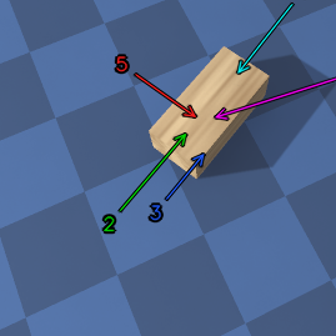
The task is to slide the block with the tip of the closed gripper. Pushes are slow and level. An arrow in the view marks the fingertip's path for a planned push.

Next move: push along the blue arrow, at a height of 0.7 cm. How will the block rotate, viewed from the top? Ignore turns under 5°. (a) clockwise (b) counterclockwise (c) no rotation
b
